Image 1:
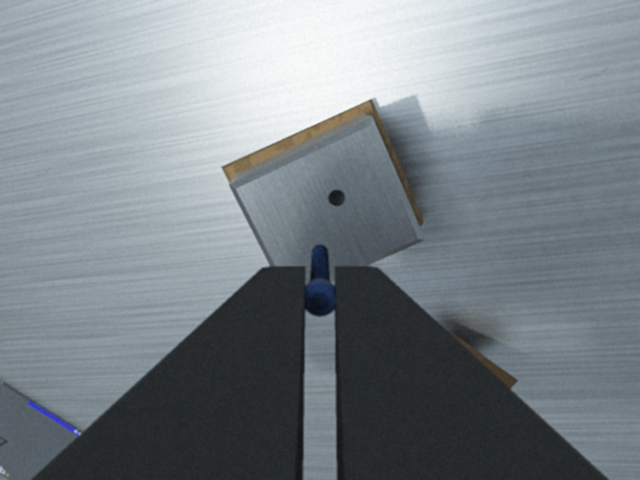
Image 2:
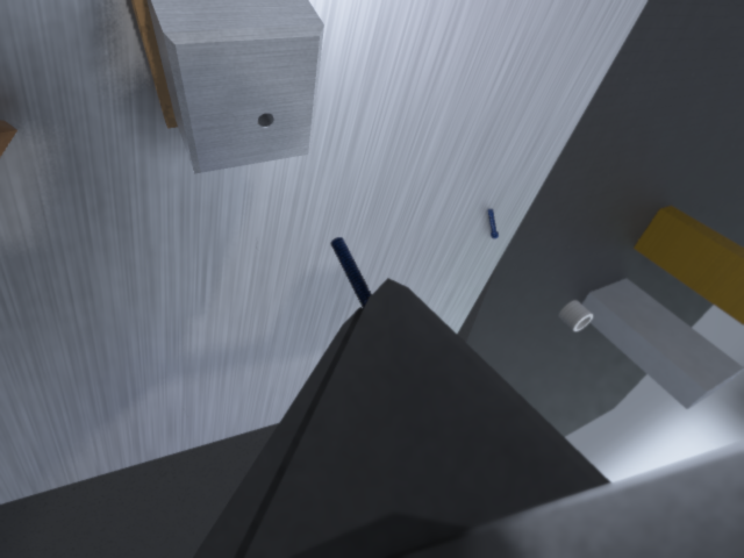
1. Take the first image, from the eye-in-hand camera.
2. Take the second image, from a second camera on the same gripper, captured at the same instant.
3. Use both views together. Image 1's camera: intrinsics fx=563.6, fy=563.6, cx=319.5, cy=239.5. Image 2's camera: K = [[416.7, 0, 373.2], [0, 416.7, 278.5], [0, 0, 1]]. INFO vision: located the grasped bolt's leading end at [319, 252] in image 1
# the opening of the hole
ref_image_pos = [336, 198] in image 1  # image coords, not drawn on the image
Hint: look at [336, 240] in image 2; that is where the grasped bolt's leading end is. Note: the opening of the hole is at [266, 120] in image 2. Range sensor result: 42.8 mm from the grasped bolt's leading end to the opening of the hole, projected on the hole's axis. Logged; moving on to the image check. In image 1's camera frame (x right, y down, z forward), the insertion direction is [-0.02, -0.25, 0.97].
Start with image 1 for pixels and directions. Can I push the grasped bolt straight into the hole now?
Not yet. Shift the grasped bolt 4.9 mm right and 1.4 mm up in the image. Then slide it straight in.
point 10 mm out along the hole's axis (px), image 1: [339, 206]
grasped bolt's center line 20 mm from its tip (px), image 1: [319, 292]
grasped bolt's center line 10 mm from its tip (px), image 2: [356, 280]
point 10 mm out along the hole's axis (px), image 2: [279, 148]
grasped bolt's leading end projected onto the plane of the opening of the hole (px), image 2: [269, 103]
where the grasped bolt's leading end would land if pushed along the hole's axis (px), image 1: [316, 203]
